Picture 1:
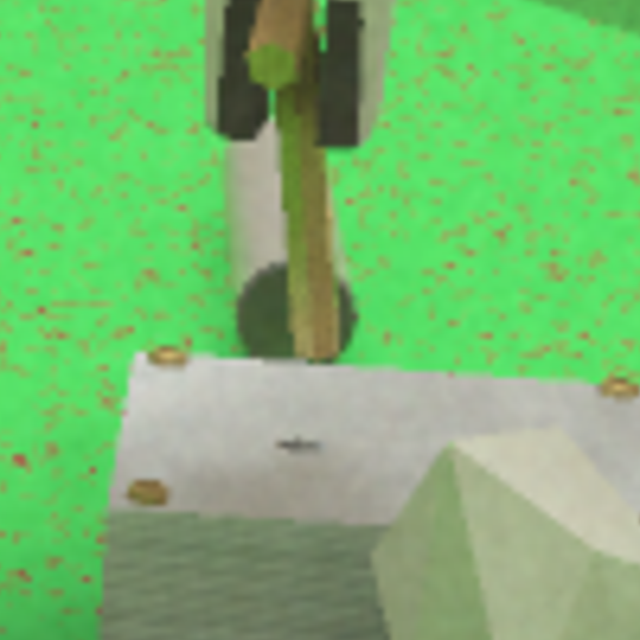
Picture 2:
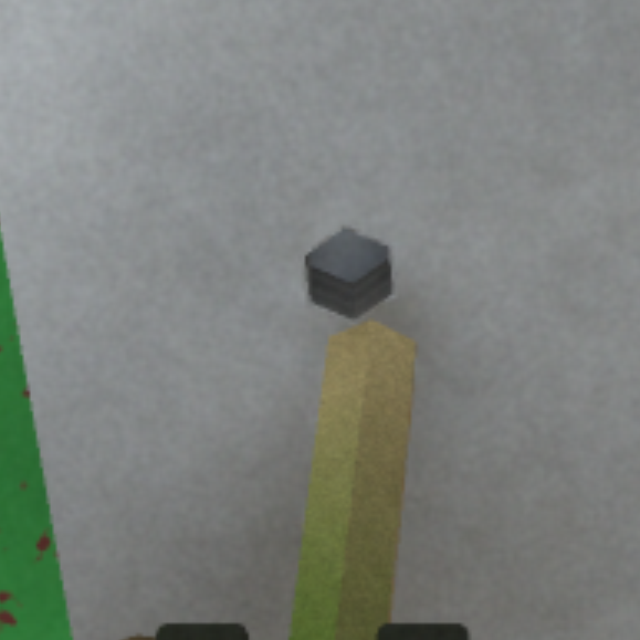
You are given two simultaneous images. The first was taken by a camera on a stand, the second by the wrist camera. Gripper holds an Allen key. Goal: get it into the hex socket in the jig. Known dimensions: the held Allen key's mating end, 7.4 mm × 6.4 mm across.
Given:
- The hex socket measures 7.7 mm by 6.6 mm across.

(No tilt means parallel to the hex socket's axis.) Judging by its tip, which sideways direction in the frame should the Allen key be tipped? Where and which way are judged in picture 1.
Left
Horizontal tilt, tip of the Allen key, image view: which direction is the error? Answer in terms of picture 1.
Right
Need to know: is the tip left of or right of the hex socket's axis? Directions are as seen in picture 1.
right
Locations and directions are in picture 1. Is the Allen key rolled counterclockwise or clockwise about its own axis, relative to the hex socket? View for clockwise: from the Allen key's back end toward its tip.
clockwise
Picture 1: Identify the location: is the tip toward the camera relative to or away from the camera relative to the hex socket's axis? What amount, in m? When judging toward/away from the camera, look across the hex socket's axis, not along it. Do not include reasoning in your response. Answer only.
0.001 m toward
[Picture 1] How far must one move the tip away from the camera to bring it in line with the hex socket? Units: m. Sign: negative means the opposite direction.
0.001
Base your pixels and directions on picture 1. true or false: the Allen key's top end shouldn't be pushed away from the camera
false
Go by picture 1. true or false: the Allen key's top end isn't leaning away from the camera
true
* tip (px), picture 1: [317, 348]
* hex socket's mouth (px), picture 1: [300, 444]
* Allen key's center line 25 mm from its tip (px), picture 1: [306, 203]
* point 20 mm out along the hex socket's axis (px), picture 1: [310, 313]
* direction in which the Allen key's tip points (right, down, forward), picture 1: [0.03, 0.82, 0.57]
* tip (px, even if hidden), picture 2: [372, 354]
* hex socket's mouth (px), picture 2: [349, 276]
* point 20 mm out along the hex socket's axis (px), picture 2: [352, 371]
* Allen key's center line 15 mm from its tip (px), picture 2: [356, 495]
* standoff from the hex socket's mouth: 0.015 m
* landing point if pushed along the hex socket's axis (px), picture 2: [368, 284]
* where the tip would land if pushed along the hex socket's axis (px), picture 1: [310, 446]
